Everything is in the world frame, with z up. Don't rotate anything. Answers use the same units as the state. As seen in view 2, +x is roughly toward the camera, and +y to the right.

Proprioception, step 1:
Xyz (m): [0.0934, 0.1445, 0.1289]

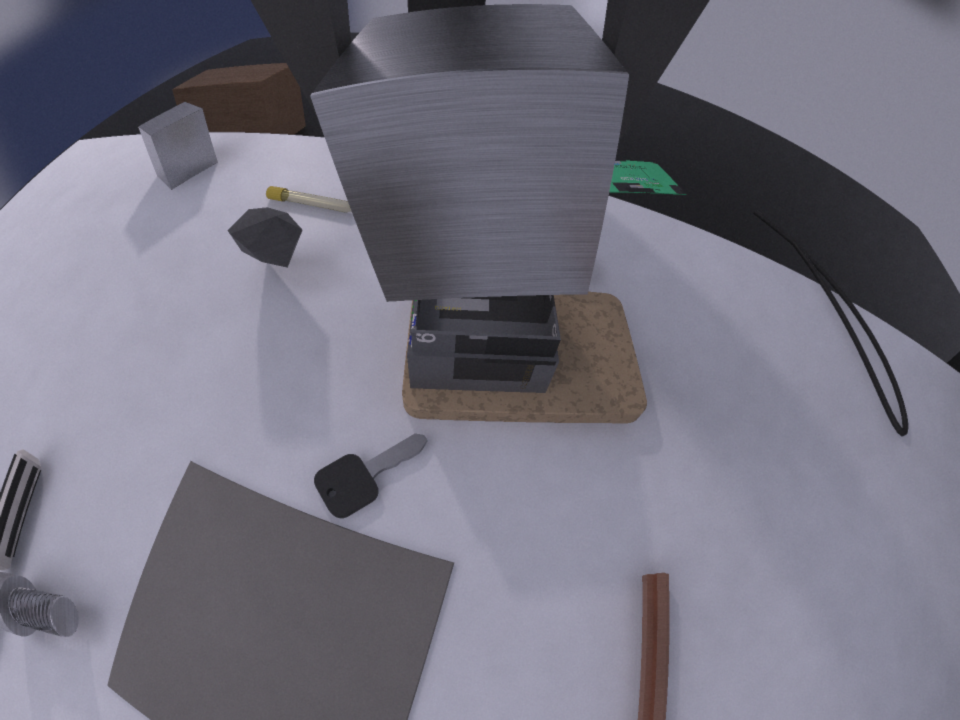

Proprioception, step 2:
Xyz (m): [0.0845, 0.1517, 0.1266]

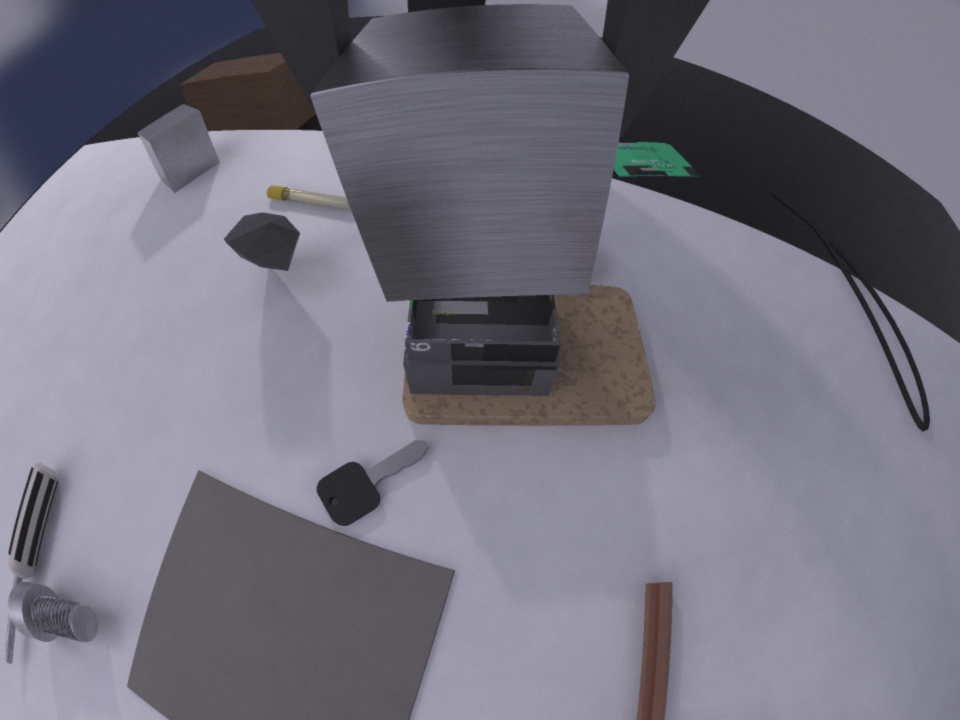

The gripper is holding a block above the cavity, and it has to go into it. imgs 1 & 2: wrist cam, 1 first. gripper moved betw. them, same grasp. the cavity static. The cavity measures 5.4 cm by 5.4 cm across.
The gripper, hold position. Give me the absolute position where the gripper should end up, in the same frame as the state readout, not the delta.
[0.0845, 0.1517, 0.1266]

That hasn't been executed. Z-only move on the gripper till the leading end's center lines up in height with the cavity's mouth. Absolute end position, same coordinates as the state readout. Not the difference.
[0.0845, 0.1517, 0.0816]

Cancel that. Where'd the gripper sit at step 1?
[0.0934, 0.1445, 0.1289]
